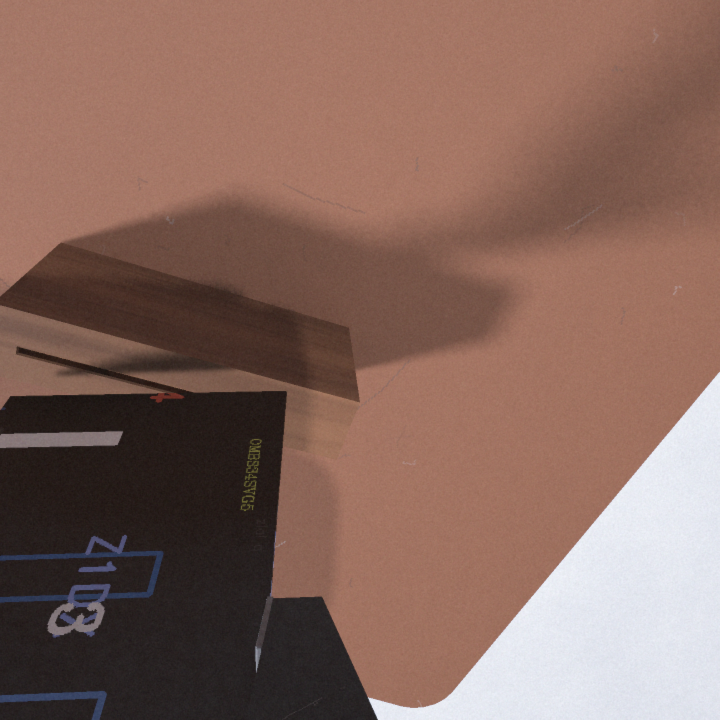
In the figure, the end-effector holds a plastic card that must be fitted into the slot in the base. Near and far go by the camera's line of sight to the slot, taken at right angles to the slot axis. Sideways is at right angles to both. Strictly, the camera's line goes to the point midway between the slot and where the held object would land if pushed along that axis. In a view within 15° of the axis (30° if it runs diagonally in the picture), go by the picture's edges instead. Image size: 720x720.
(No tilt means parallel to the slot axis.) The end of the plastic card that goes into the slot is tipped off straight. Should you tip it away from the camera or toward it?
away

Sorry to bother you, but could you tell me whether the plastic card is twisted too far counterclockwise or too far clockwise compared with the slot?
Counterclockwise

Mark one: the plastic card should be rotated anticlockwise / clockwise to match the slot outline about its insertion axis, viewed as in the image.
clockwise

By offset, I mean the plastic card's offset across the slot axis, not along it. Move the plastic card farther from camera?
Yes
